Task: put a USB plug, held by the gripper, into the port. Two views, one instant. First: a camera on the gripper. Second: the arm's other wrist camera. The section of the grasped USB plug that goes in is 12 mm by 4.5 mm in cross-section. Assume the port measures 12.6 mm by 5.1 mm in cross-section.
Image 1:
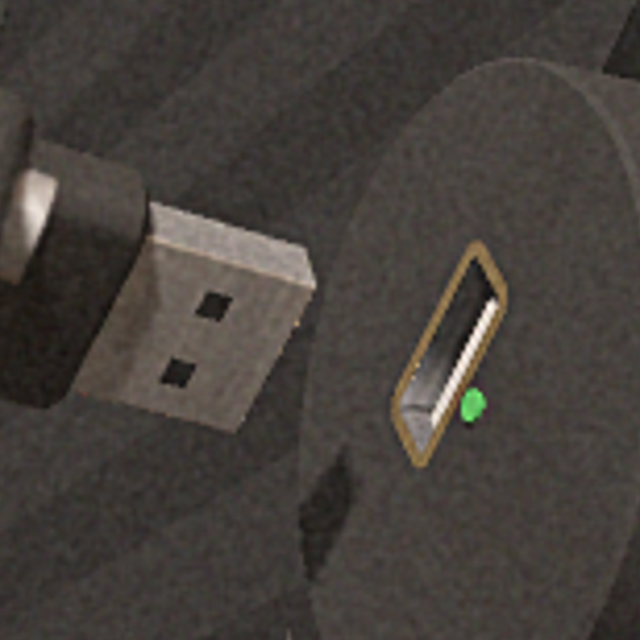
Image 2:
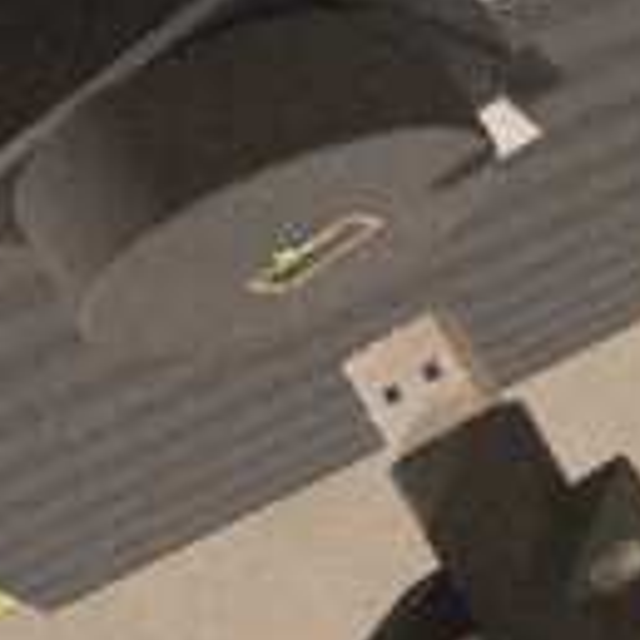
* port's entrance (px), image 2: [316, 253]
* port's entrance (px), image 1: [448, 354]
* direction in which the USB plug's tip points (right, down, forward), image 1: [0.87, 0.32, 0.38]
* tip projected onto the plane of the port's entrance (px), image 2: [341, 242]
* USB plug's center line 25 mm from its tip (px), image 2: [514, 537]
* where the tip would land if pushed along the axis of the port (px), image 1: [426, 367]
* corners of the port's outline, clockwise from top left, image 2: [256, 284], [347, 219], [375, 223], [286, 285]
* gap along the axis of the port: 11 mm
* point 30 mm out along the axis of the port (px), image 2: [460, 498]
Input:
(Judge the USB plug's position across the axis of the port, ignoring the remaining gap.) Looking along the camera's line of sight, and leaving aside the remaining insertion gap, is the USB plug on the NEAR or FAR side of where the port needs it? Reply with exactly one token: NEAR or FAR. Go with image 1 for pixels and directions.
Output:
FAR
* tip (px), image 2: [394, 333]
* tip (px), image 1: [272, 341]
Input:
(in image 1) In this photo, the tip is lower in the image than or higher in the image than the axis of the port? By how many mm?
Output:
lower, 1 mm
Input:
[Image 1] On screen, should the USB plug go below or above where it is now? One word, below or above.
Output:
above
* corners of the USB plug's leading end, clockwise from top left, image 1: [307, 246], [320, 287], [237, 437], [226, 393]
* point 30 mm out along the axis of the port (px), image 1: [10, 281]
